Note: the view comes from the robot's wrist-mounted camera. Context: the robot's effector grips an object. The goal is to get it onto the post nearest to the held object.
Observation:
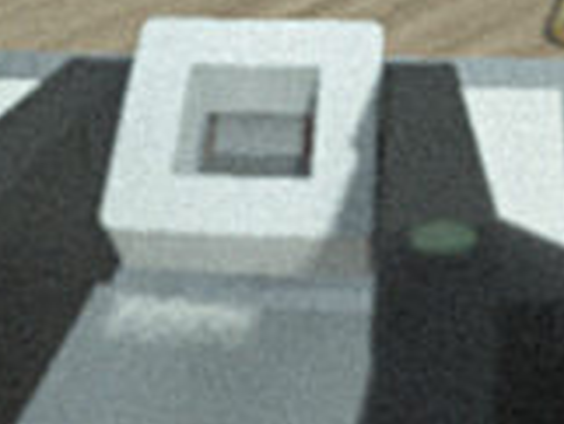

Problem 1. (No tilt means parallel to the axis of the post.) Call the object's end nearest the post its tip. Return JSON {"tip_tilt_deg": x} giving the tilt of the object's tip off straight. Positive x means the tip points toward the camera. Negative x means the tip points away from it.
{"tip_tilt_deg": 6}

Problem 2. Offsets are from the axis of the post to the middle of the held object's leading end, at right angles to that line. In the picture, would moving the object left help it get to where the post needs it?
No

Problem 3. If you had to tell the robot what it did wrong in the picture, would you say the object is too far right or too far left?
I'd say it's too far left.

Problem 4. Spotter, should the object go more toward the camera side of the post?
No
